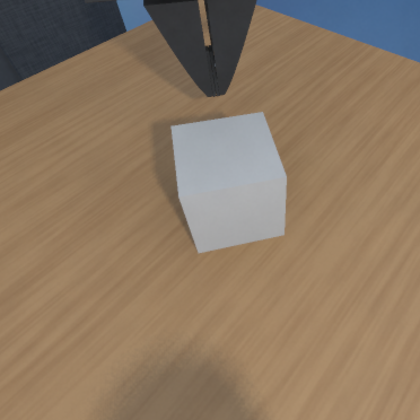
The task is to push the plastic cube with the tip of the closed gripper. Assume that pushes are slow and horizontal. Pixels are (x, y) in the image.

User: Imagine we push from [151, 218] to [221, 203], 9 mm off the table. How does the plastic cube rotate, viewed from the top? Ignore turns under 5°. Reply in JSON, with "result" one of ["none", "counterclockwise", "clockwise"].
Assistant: {"result": "none"}
